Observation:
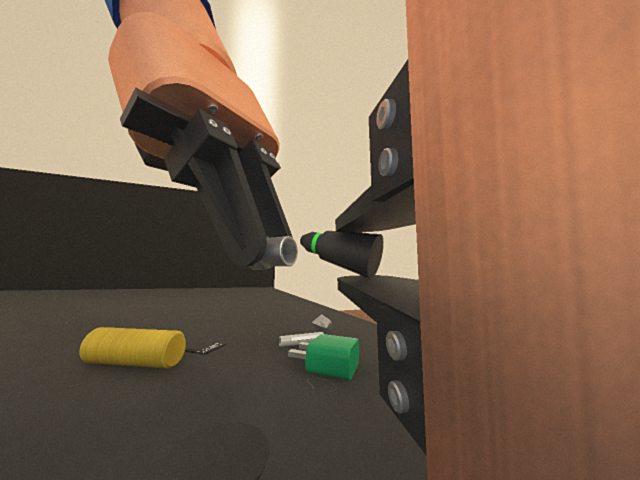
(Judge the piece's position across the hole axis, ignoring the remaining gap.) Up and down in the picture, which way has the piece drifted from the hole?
Up
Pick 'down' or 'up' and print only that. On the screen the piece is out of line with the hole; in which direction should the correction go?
down
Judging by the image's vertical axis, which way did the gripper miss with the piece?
Up
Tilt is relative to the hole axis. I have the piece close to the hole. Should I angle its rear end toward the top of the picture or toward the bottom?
Top
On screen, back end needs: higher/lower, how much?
Higher, 14°
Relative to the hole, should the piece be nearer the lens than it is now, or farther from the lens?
Nearer
